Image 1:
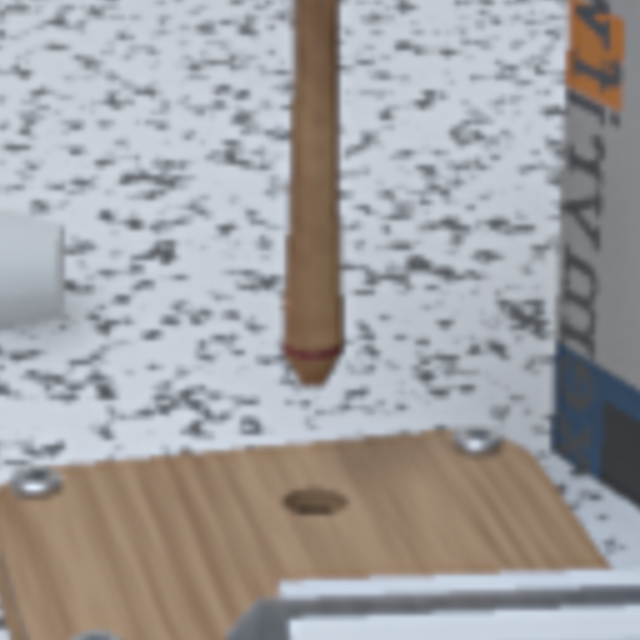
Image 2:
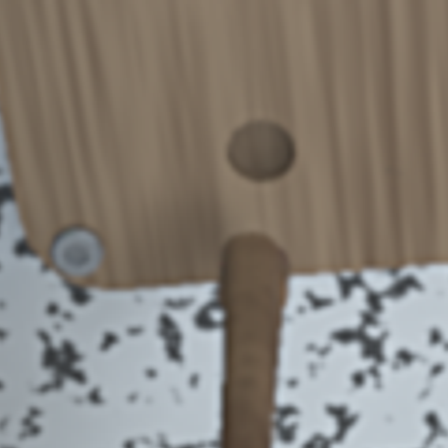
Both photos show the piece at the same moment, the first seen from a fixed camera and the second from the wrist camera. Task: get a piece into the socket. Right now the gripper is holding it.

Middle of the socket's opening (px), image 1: [315, 501]
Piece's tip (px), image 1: [313, 382]
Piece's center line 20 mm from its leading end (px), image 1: [314, 199]
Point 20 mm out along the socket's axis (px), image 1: [316, 321]
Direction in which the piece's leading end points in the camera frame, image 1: [-0.01, 0.90, 0.44]
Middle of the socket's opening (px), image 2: [260, 152]
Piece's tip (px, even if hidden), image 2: [255, 249]
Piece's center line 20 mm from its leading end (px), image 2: [250, 358]
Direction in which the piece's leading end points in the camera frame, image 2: [0.02, -0.46, 0.89]
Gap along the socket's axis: 11.1 mm
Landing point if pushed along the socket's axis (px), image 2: [257, 197]
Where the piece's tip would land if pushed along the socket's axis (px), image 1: [312, 480]
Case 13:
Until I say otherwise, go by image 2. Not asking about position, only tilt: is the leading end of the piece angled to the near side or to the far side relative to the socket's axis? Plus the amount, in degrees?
0.1° to the near side
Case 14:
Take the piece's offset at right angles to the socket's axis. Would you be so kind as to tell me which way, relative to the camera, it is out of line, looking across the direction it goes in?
Away from the camera
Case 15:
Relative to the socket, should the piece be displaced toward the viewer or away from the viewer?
Toward the viewer
